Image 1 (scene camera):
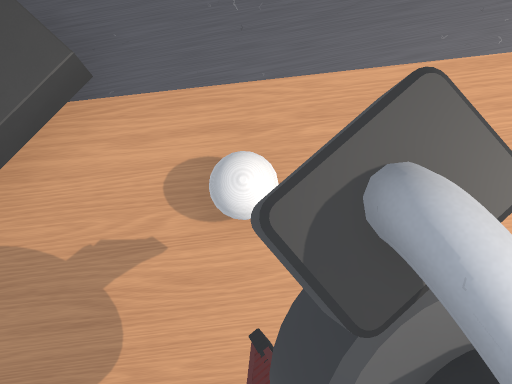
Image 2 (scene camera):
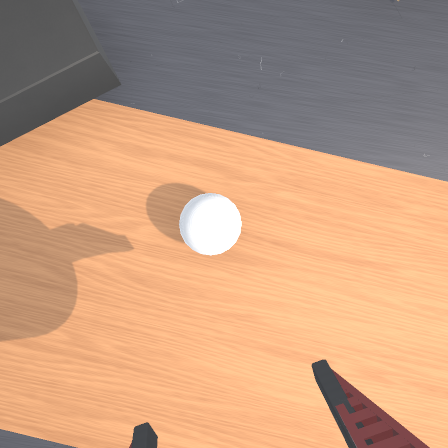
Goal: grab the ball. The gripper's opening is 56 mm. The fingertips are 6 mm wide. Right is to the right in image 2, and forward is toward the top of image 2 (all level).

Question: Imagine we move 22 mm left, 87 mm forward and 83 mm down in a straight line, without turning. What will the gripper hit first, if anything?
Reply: Nothing
